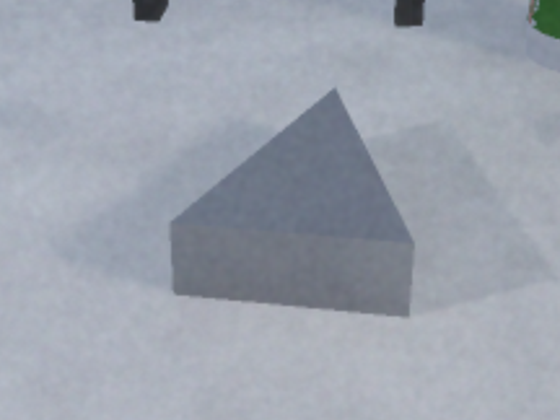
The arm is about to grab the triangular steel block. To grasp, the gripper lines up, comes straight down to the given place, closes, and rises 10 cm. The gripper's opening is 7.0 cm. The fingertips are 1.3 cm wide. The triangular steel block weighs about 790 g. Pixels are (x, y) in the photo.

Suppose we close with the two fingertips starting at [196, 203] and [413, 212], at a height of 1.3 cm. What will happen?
It's held firmly, and lifts cleanly.
